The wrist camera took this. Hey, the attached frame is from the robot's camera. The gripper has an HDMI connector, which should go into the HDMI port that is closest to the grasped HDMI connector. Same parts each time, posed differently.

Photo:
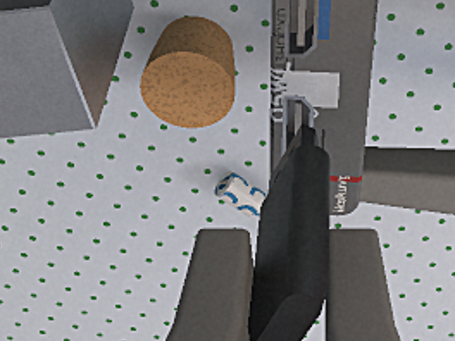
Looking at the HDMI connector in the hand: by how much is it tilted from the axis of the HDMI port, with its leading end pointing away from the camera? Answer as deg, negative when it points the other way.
1

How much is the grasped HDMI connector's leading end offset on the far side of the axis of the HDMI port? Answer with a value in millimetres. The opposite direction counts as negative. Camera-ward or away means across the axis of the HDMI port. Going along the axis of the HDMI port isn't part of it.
-8

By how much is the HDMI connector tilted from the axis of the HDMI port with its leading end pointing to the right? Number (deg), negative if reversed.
0

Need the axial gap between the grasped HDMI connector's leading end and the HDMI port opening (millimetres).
21 mm

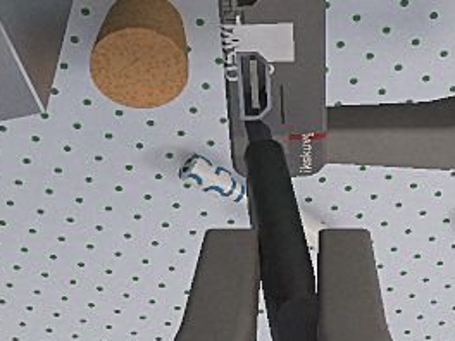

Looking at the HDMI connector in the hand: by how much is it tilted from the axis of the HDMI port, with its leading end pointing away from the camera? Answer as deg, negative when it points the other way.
-2

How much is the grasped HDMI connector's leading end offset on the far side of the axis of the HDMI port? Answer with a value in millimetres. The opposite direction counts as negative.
2

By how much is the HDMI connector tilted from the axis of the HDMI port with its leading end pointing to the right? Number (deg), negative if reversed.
-7

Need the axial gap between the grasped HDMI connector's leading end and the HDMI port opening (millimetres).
20 mm

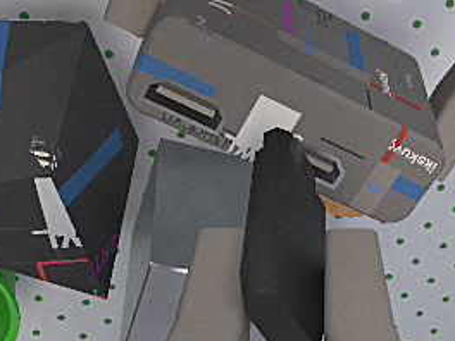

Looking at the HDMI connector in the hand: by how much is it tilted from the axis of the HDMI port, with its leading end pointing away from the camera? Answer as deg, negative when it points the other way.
-4

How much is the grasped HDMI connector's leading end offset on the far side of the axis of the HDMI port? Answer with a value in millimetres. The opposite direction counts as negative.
-1

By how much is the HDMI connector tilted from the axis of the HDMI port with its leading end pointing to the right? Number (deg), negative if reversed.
2

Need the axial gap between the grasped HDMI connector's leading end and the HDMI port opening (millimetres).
1 mm

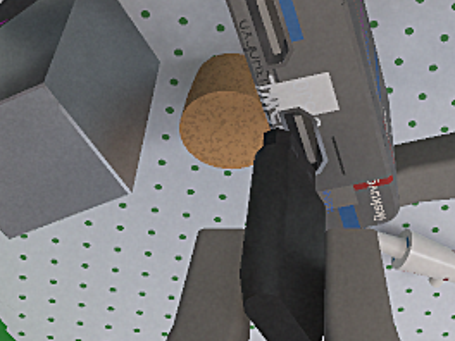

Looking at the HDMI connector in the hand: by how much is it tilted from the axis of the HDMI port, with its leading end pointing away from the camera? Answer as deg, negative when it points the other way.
0

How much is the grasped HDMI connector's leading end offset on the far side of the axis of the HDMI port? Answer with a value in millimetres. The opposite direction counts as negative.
-1

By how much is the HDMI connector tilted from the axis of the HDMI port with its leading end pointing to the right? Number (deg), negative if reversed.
0

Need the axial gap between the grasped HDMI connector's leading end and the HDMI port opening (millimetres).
6 mm

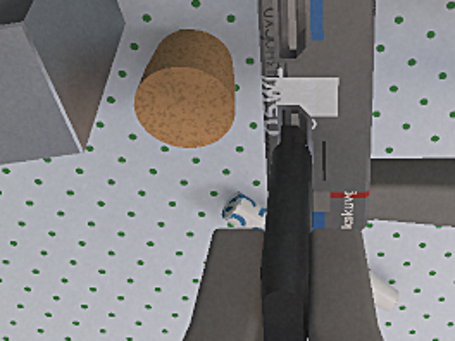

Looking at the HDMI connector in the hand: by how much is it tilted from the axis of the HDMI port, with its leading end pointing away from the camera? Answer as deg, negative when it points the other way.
0

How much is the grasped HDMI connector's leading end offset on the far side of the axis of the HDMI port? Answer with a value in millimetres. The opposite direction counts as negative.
0

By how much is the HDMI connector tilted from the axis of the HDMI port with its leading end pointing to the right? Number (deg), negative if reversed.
0

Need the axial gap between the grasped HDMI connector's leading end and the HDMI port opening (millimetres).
5 mm

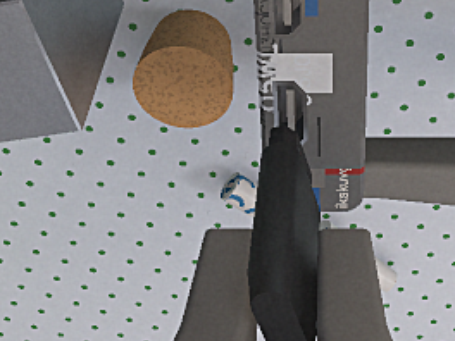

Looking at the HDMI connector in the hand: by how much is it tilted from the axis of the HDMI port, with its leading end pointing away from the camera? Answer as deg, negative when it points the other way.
1

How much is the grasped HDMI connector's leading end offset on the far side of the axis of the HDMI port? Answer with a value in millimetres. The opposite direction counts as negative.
3

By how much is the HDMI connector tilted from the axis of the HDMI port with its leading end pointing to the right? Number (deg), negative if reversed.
0

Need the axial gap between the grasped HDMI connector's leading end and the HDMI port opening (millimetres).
9 mm

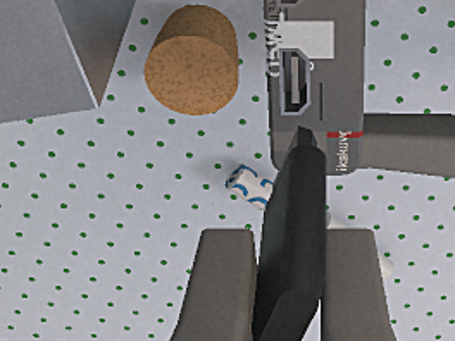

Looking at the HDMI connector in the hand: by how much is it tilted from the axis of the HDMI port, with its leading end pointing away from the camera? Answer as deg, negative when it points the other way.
0

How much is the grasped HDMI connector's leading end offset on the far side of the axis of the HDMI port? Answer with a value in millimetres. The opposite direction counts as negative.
2

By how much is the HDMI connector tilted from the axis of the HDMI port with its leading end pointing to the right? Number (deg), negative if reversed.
0

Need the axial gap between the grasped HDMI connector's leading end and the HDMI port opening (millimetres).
26 mm

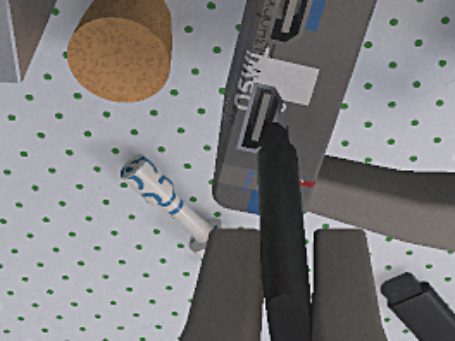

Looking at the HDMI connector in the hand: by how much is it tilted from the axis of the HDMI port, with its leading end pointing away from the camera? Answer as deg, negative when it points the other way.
-1

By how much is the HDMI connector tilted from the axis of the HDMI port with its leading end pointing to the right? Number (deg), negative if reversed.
-3

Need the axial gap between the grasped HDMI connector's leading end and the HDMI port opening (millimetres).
11 mm
